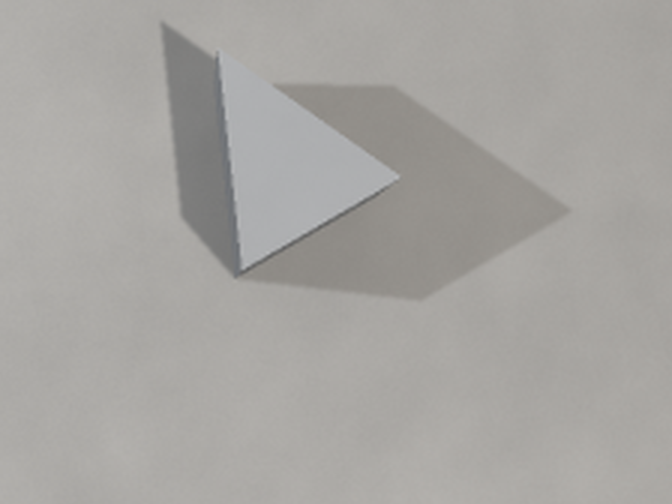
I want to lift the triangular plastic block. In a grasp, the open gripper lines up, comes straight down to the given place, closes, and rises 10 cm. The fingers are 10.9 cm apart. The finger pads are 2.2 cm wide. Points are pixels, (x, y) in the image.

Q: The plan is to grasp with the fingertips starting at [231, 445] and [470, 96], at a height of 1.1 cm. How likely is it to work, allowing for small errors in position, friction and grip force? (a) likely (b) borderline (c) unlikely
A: b
